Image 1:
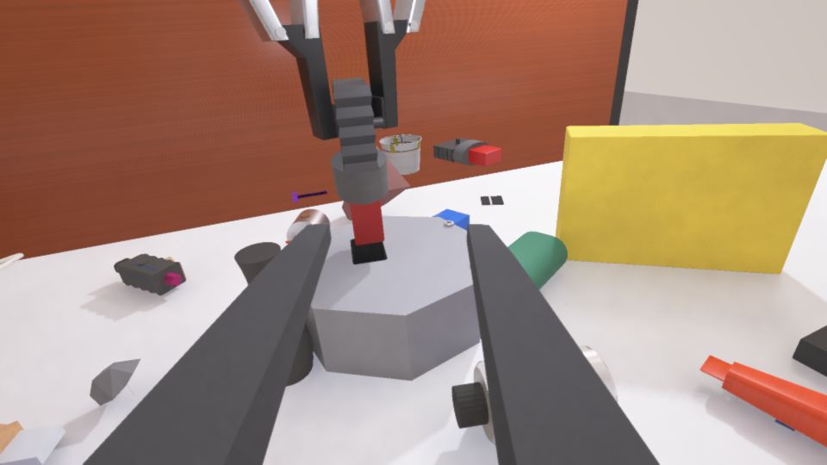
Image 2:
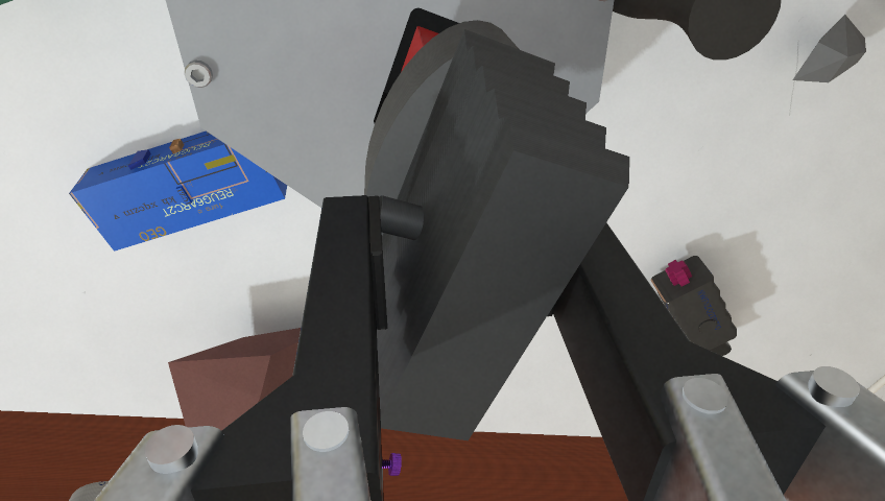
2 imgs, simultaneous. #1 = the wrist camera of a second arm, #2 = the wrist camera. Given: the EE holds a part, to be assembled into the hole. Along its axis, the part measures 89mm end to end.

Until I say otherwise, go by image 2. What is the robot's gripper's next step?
It's lined up and straight, so slide it straight in.
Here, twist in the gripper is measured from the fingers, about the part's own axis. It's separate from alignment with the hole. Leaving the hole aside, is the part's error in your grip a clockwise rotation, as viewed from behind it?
Yes
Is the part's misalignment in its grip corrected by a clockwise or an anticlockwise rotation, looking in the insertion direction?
Anticlockwise
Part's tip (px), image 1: (368, 232)
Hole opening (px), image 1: (367, 248)
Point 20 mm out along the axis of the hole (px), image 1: (364, 220)
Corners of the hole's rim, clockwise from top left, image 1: (349, 239), (380, 234), (387, 259), (352, 265)
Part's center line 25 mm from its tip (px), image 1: (363, 195)
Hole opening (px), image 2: (426, 81)
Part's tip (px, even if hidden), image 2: (426, 93)
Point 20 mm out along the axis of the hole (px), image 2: (434, 109)
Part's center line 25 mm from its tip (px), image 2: (437, 134)
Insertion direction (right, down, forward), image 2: [-0.12, -0.59, 0.80]
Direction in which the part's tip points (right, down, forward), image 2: [-0.12, -0.59, 0.80]
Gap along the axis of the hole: 12 mm
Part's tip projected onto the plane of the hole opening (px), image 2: (422, 77)
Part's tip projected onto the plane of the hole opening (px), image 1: (370, 248)
